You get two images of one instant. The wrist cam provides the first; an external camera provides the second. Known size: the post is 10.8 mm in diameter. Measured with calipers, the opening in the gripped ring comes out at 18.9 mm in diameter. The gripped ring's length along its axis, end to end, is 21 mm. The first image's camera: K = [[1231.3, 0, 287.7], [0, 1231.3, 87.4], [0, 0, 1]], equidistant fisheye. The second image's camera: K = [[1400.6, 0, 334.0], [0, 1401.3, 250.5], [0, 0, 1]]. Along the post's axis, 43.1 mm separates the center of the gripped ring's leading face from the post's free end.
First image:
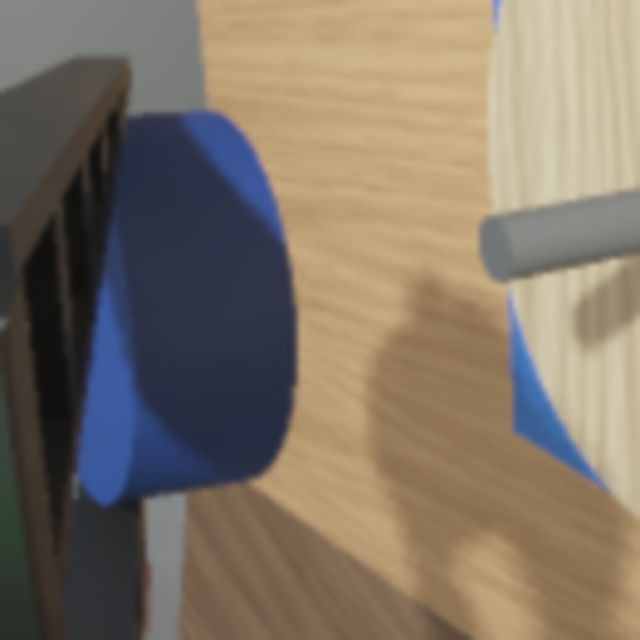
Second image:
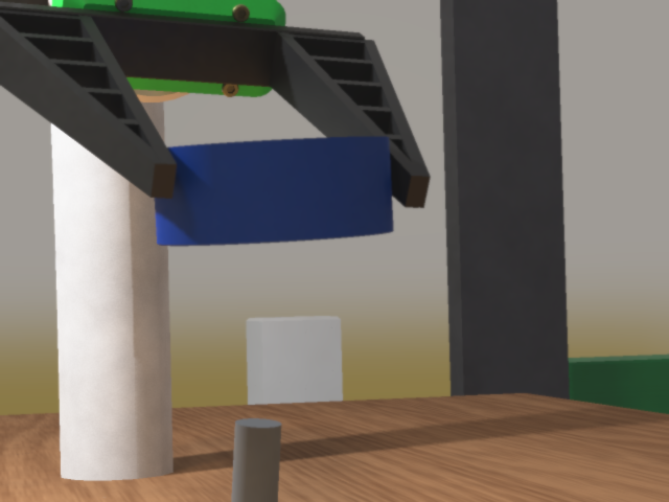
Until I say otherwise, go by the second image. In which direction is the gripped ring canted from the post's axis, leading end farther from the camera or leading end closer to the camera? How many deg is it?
closer, 1.5 degrees
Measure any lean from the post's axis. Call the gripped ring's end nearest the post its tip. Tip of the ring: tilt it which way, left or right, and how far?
6.0° to the left
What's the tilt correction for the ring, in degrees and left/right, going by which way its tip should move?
6.0° left
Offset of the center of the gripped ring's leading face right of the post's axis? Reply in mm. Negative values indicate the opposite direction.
+1.9
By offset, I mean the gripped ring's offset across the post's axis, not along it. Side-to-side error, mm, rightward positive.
1.9 mm
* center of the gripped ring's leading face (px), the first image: (221, 296)
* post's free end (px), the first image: (494, 249)
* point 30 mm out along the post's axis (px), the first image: (312, 282)
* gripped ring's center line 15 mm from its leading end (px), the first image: (120, 307)
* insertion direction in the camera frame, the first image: [0.94, -0.11, 0.33]
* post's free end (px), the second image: (258, 423)
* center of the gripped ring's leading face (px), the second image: (275, 237)
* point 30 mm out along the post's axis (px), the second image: (264, 293)
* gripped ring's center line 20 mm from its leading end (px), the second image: (270, 149)
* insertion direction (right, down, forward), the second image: [-0.05, 1.00, 0.07]
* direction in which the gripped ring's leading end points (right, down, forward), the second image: [0.05, 1.00, 0.05]
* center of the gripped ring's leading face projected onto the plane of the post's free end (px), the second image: (266, 425)
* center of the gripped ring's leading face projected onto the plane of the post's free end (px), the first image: (486, 249)
